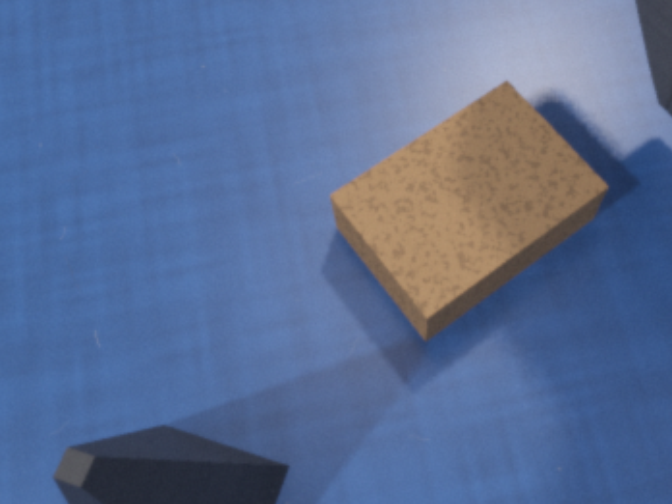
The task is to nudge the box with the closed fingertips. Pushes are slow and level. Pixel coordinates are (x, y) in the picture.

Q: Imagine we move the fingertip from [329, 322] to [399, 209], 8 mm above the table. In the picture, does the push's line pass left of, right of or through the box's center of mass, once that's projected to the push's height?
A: Left of it

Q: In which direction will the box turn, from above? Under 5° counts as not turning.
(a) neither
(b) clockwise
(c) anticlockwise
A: b
